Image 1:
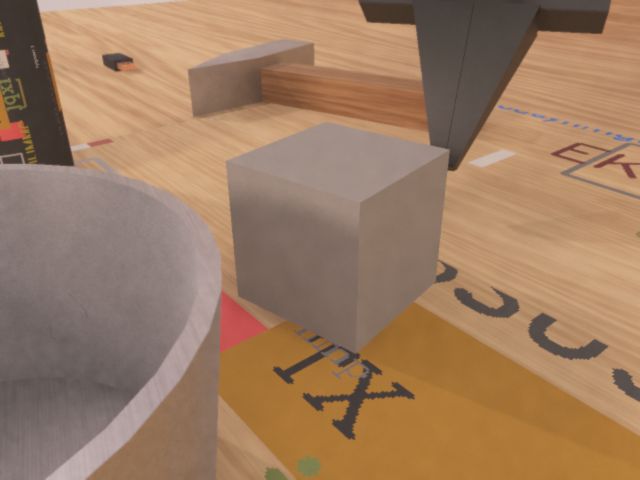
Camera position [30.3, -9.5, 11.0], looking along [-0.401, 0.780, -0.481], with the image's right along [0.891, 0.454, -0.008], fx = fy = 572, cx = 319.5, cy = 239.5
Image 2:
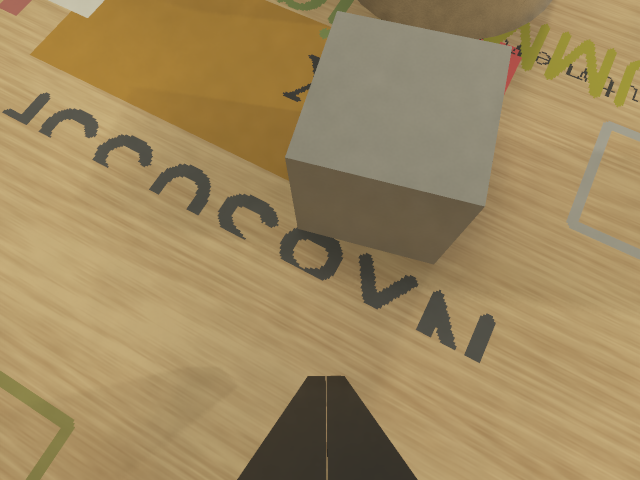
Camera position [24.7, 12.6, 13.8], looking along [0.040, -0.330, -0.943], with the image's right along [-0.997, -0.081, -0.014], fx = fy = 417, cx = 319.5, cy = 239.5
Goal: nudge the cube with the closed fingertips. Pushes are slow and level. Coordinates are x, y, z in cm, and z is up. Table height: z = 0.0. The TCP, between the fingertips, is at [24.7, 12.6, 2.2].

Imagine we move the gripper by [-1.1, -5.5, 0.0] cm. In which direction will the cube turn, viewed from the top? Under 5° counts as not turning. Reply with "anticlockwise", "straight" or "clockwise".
straight

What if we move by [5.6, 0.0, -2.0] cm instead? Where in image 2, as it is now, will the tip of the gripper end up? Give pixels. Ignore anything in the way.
[147, 369]

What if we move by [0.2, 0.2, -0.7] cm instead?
[318, 390]
